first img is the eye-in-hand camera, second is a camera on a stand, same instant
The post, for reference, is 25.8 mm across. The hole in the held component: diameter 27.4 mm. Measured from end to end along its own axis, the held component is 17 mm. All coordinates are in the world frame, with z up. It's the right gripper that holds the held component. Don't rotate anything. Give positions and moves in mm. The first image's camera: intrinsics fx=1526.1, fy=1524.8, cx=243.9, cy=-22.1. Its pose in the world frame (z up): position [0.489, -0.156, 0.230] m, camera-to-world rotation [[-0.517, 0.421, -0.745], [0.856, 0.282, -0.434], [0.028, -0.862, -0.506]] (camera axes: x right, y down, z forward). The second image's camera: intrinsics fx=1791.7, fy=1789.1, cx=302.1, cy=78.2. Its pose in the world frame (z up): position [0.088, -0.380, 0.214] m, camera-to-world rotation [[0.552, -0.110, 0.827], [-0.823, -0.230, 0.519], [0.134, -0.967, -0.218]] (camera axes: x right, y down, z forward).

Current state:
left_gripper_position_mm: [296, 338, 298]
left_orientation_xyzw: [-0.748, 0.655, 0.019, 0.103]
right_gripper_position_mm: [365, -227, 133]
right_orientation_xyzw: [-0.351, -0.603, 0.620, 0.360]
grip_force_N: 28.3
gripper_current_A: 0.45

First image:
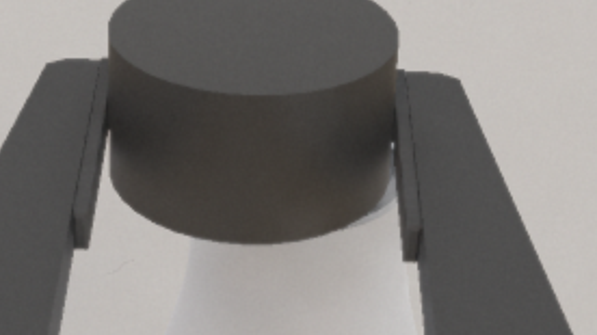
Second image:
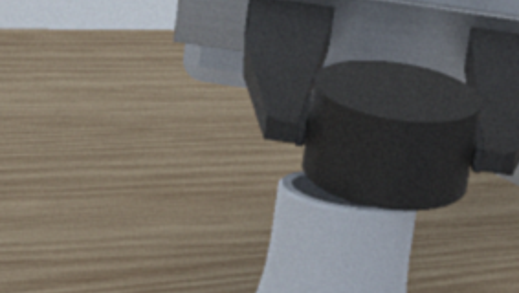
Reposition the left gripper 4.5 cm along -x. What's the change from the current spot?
[-45, 0, 0]
